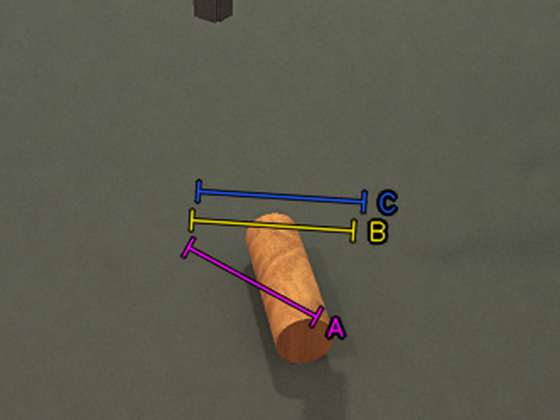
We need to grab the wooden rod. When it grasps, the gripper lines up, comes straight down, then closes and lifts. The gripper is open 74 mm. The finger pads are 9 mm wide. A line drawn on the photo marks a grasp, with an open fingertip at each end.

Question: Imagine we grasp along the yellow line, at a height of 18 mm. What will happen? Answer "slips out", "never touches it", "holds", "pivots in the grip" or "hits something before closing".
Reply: slips out
